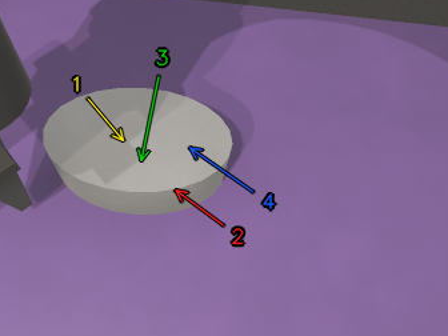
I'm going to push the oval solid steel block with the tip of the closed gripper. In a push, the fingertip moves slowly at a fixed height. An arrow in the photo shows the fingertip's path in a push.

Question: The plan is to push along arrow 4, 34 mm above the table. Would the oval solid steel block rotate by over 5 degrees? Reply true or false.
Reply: true
